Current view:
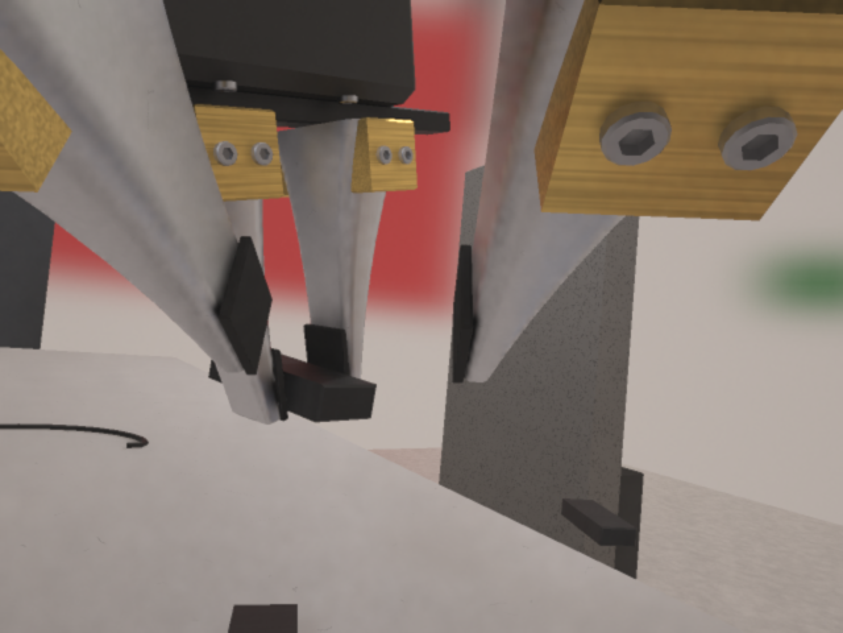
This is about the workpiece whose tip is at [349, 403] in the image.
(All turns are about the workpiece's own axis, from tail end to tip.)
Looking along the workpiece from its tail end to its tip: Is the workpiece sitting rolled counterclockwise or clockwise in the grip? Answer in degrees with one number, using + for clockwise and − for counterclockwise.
-17
